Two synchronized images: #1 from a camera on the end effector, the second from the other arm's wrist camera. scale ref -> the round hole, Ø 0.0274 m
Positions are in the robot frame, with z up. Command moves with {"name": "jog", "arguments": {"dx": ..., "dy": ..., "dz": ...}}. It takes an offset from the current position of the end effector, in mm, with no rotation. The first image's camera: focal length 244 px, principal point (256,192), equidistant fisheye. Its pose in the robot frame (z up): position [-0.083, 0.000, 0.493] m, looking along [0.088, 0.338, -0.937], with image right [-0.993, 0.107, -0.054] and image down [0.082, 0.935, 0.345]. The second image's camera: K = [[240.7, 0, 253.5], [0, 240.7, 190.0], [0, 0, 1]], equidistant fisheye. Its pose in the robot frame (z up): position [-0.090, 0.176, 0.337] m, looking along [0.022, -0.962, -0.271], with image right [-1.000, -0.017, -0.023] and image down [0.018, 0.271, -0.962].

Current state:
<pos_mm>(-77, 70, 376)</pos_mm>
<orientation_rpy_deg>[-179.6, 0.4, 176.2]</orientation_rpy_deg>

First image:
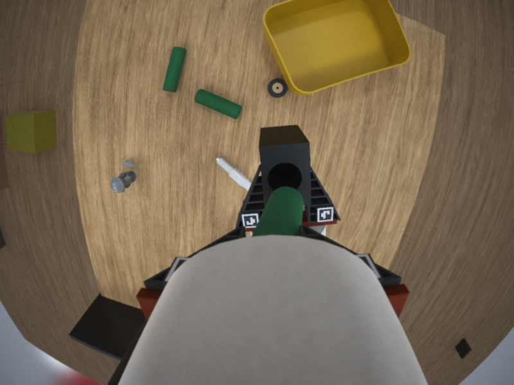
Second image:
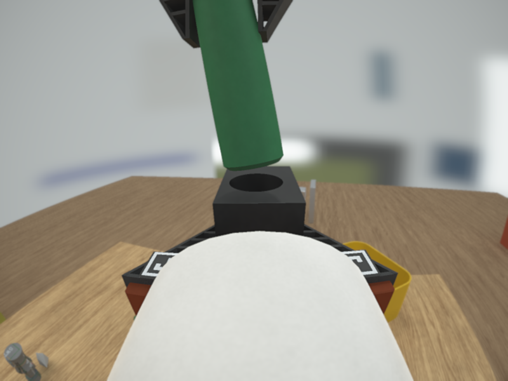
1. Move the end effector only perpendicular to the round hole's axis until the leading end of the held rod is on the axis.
{"name": "jog", "arguments": {"dx": 0, "dy": -14, "dz": 1}}
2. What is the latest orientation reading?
[-179.6, 0.4, 176.2]
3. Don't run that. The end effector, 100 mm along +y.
{"name": "jog", "arguments": {"dx": 0, "dy": 100, "dz": 0}}
